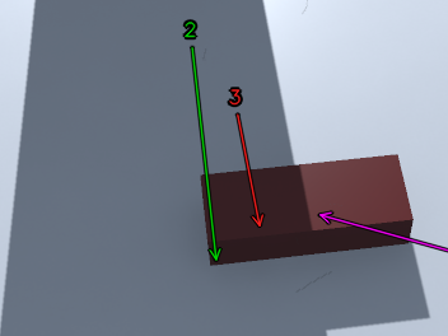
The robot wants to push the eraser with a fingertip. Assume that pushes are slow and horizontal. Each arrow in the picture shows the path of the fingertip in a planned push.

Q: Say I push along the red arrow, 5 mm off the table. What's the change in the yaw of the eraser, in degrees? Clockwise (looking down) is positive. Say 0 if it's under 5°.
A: -34
